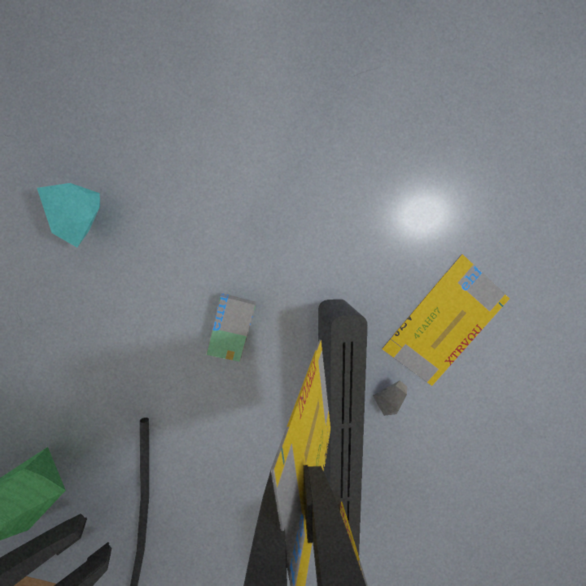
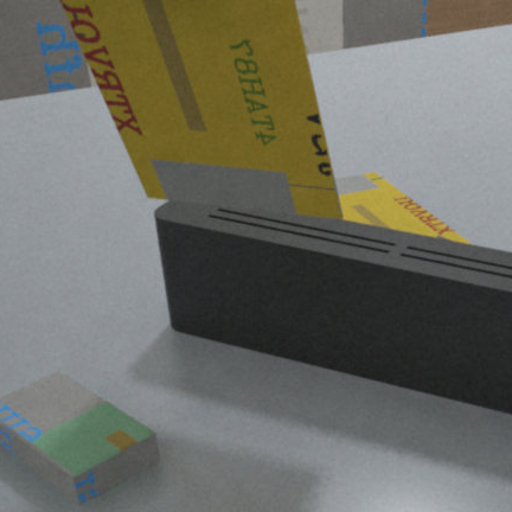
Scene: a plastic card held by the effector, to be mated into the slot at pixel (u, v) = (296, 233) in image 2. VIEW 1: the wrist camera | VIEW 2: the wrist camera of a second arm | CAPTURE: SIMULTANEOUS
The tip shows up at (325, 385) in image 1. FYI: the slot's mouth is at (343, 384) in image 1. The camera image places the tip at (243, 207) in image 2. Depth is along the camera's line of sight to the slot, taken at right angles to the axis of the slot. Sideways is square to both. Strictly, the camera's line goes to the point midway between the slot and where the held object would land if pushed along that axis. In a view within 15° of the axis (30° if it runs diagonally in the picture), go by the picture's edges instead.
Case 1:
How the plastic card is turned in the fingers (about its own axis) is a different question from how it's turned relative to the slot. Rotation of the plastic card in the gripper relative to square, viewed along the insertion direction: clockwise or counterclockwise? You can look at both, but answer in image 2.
Counterclockwise

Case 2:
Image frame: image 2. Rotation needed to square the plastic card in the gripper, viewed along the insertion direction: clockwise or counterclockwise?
Clockwise

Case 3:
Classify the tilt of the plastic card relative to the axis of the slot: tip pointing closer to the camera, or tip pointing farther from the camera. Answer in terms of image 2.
farther

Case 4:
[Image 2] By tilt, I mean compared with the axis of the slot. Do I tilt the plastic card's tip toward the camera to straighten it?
Yes.

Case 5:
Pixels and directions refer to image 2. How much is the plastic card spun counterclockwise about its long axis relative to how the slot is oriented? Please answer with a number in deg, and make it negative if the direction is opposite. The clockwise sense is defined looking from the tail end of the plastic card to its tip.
6

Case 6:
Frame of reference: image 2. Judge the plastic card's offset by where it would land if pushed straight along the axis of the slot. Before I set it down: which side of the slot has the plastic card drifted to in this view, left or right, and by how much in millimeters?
Left, 13 millimeters

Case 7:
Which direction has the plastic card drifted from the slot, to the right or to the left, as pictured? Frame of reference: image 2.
It has drifted to the left.

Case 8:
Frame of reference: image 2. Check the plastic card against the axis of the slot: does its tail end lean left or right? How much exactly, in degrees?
left, 10°

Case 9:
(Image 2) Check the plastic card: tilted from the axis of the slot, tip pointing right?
yes

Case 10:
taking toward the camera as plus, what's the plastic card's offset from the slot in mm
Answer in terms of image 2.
+8 mm

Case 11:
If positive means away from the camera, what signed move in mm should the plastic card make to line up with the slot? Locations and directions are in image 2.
+8 mm
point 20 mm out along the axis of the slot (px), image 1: (354, 404)
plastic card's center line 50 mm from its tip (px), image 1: (309, 453)
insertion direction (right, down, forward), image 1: [-0.12, -0.24, 0.96]
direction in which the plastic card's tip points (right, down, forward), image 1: [0.23, -0.24, 0.94]
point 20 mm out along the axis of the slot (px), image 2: (292, 161)
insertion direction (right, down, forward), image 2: [-0.03, 0.80, 0.59]
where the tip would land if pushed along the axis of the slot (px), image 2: (246, 248)
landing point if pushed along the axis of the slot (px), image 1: (320, 375)

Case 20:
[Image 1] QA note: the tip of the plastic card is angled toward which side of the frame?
Right

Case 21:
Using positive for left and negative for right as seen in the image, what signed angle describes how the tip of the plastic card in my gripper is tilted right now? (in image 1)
-18°
